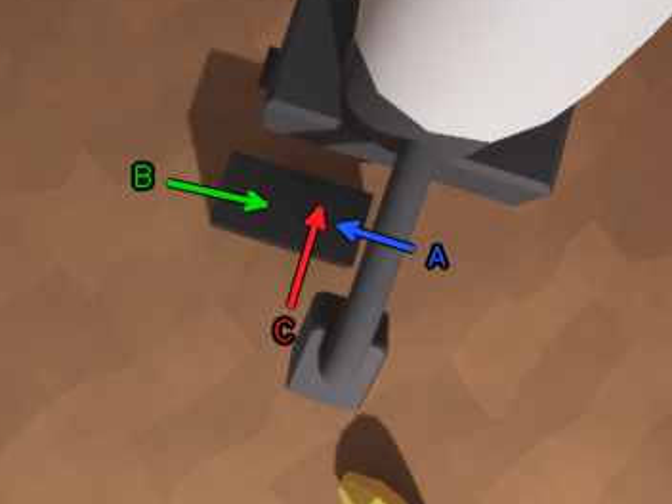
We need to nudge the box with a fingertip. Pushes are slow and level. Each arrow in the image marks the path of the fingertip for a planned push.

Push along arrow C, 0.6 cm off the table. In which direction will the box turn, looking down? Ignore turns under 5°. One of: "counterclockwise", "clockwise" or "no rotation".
counterclockwise

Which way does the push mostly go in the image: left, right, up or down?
up
